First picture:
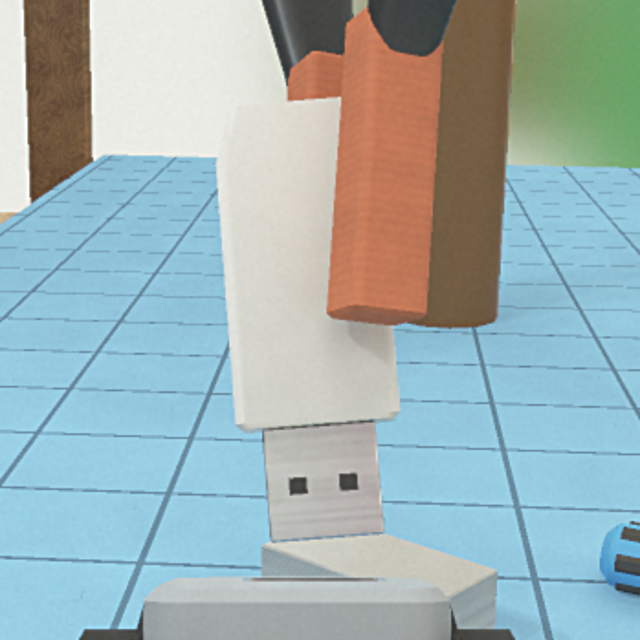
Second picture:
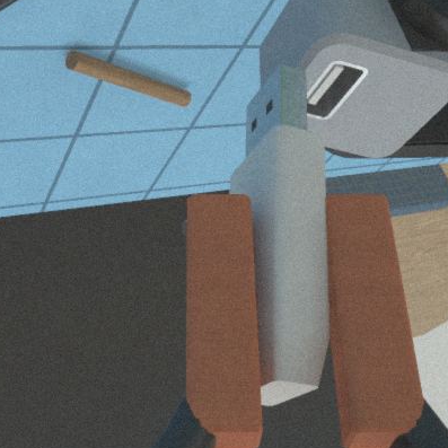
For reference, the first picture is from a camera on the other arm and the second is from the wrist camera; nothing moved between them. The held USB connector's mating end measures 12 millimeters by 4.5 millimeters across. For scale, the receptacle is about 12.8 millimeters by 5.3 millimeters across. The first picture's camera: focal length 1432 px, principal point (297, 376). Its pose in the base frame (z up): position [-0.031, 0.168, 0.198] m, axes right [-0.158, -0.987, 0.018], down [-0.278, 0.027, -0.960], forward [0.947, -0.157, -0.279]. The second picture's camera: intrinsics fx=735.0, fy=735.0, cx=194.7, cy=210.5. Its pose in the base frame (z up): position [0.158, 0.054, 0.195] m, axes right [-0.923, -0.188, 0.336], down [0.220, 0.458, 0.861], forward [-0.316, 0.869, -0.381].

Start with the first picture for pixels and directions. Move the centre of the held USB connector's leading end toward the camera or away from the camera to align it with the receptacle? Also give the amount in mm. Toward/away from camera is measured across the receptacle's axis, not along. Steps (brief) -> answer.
The first picture: tip at (327, 538), receptacle at (314, 579)
The second picture: tip at (275, 88), receptacle at (330, 91)
Let g be the gap along the axis, d the offset away from the first picture's camera, and s the offset to the right in the first picture
s ≈ 1.4 mm
In the first picture it looks 4.3 mm out along the axis: 1.0 g + 0.04 d = 4.3
In the second picture it looks -8.2 mm across the axis (right is positive): -0.84 d + 0.54 s = -8.2
Solving: g = 3.9 mm, d = 10.7 mm
Answer: Toward, 10.7 mm

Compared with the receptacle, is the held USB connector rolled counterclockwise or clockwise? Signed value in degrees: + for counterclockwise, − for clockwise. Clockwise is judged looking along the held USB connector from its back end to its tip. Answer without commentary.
-1

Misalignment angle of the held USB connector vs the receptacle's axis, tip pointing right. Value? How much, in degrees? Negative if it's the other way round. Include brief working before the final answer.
Tip at (327, 538)
30 mm back along its center line: (305, 259)
If it were straight, that would be at (327, 258)
The difference has a component of 22.1 px left
At about 9.28 px/mm, that's 22.1 / 9.28 = 2.4 mm
Its back end leans asin(2.4 / 30) = 5° that way, so its tip points right
Answer: 5

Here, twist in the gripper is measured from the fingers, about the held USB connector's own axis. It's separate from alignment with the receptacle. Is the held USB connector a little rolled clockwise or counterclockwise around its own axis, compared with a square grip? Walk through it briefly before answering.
Across its tip, its midline runs from (271, 542) to (384, 533)
Square in the fingers, that would run from (274, 542) to (379, 533)
So it's rolled about 21° clockwise
Answer: Clockwise
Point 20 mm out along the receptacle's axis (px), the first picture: (314, 377)
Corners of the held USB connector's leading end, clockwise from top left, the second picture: (279, 62), (307, 70), (271, 112), (245, 105)
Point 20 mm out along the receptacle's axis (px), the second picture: (339, 196)
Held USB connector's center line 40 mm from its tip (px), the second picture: (273, 341)
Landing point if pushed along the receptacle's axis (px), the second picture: (274, 69)
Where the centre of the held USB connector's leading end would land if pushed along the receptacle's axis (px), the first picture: (327, 575)
